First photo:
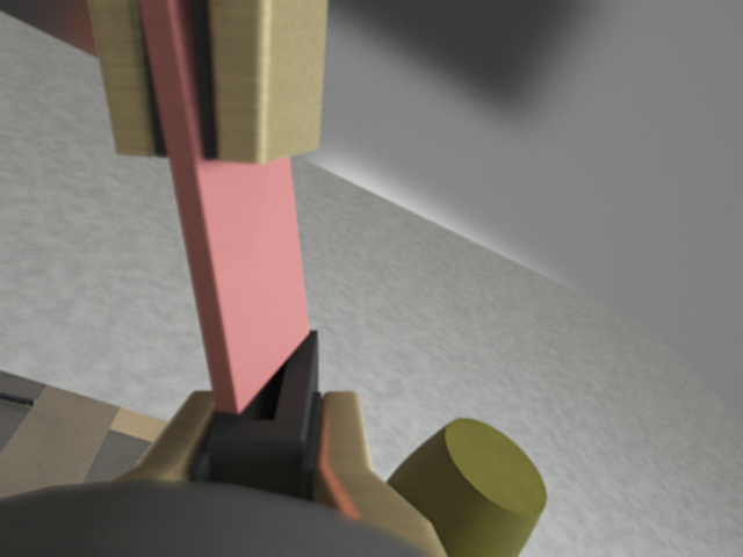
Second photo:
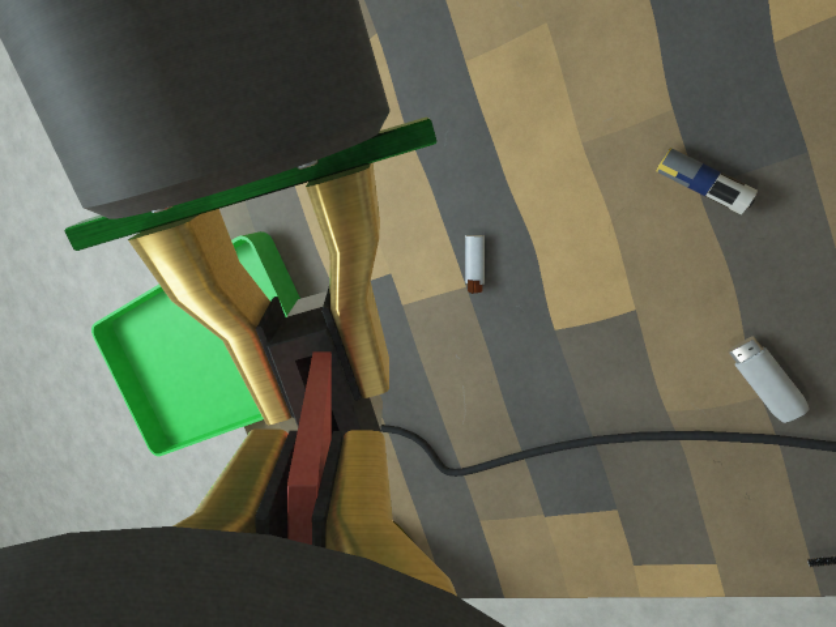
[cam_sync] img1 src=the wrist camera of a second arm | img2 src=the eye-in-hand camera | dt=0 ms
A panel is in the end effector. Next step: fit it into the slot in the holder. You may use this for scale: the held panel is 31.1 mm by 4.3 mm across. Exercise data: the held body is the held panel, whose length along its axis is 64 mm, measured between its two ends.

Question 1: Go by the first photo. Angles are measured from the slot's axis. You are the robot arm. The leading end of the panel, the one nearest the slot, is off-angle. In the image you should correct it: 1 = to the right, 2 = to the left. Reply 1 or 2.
2
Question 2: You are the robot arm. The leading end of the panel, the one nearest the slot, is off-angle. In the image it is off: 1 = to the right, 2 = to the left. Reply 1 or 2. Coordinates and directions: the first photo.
1
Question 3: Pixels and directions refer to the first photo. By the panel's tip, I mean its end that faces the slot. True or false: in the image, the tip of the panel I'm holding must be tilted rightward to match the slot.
False
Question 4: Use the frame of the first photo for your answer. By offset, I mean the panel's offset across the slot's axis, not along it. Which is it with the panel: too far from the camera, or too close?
Too close to the camera, 2 mm.
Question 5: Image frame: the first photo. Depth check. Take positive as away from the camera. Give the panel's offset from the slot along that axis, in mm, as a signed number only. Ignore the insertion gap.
-2
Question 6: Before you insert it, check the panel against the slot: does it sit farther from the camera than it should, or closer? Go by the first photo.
Closer
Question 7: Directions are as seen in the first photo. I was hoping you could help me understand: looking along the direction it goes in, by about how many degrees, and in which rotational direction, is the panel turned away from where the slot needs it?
18° clockwise
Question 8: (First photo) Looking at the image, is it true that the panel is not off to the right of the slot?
Yes
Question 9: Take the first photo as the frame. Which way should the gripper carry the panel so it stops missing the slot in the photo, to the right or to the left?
It should carry it to the right.
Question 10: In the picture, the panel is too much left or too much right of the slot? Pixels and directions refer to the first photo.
Too much left
